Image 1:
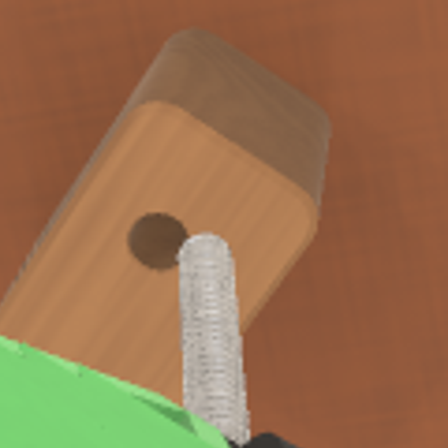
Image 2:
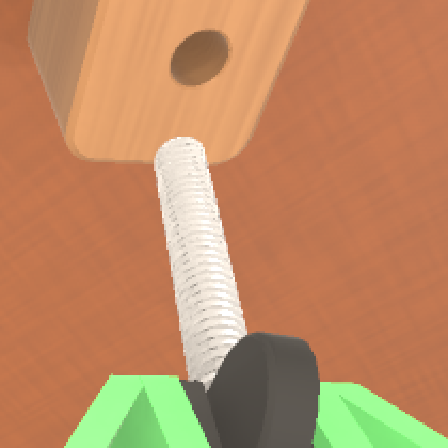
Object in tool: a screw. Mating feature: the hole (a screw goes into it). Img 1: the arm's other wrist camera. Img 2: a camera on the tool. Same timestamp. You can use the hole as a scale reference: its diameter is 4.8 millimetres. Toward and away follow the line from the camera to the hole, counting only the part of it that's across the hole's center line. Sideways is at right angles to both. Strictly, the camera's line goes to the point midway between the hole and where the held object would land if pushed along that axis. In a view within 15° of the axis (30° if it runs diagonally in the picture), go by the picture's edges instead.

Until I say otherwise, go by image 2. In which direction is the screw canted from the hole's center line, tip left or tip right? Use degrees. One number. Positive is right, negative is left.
7
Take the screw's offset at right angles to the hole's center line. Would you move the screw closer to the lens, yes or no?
Yes
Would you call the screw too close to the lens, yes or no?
No
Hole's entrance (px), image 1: [158, 243]
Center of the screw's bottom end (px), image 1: [205, 255]
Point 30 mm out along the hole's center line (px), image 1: [90, 419]
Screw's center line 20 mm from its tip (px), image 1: [215, 401]
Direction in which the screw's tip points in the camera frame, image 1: [-0.04, -0.45, 0.89]
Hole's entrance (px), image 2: [200, 59]
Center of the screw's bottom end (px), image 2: [178, 156]
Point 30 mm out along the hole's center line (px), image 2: [331, 252]
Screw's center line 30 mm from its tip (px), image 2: [224, 387]
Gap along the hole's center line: 8.6 mm
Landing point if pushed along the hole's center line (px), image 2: [153, 111]
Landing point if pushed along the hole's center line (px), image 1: [217, 215]
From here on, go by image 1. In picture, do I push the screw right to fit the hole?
No
